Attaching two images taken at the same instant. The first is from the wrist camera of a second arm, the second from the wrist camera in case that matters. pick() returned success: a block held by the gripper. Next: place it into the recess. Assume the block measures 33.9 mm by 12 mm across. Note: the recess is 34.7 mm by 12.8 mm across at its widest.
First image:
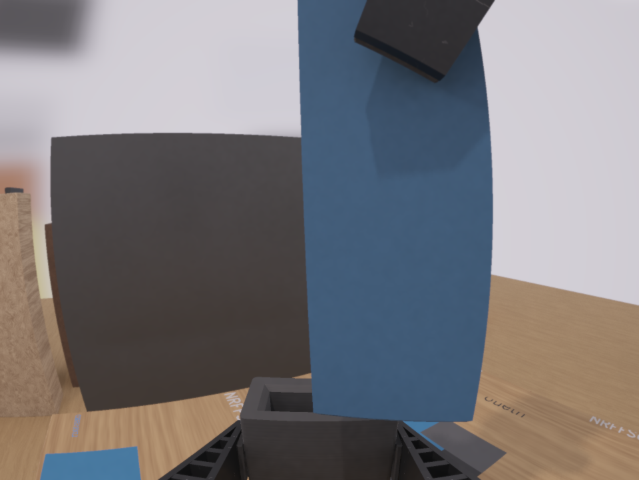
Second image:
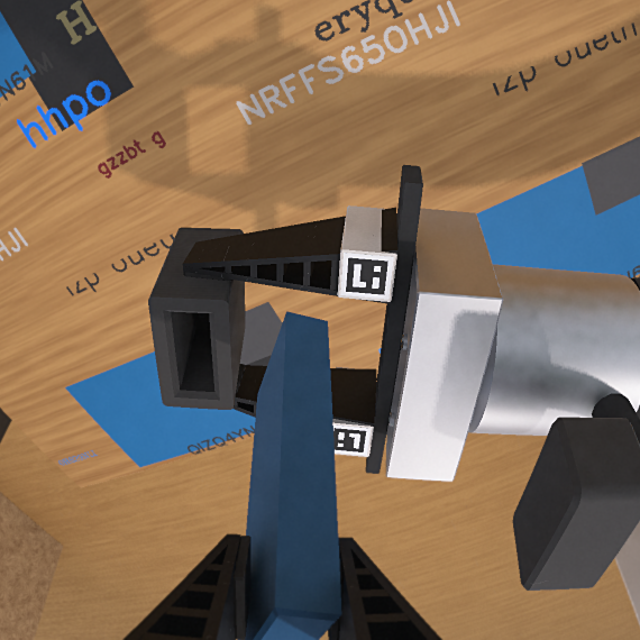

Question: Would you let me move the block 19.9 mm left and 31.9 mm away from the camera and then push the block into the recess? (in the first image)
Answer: No. Tilt the block's back end 2° right, pivoting on its tip. Turn it 15° counterclockwise, as seen from its back end. Then make that move, and slide it straight in.

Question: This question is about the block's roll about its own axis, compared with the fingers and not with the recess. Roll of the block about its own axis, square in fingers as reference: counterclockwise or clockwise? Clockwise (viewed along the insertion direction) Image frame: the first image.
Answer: Clockwise
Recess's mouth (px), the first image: [319, 397]
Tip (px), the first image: [393, 407]
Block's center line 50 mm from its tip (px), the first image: [397, 175]
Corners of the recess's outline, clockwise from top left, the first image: [269, 386], [369, 386], [374, 407], [264, 407]
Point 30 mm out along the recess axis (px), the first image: [319, 313]
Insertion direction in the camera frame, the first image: [0.00, 0.99, 0.12]
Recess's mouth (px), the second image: [192, 357]
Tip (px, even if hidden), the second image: [290, 357]
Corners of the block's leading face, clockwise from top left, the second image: [289, 312], [323, 320], [292, 397], [261, 390]
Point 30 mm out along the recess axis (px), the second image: [177, 418]
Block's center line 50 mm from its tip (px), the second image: [287, 494]
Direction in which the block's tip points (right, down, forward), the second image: [0.00, -0.49, 0.87]
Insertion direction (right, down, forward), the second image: [0.01, -0.45, 0.89]
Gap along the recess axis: 18.5 mm
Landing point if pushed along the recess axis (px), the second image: [292, 321]
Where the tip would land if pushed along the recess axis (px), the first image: [386, 465]
